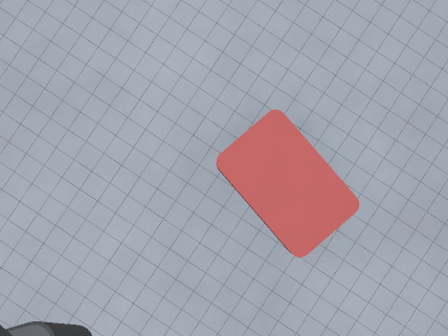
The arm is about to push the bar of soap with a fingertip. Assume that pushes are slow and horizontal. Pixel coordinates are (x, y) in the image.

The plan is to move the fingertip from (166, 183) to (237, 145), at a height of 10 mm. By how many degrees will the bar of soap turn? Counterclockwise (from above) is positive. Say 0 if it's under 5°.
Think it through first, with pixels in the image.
In the image, it goes mostly right.
The center of mass is at (286, 183).
The push's line passes above the center of mass.
Pushing right, above the center of mass, turns it clockwise.
Answer: -17
